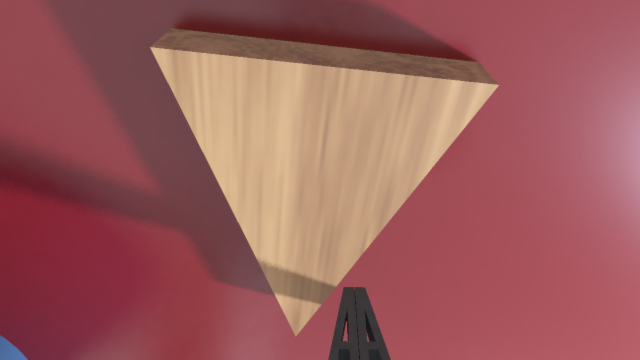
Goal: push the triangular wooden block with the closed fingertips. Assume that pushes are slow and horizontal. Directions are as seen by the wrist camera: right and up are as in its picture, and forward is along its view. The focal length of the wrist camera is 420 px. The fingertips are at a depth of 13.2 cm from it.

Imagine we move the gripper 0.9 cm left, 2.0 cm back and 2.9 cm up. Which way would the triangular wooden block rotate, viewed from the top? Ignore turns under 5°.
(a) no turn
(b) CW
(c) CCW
b
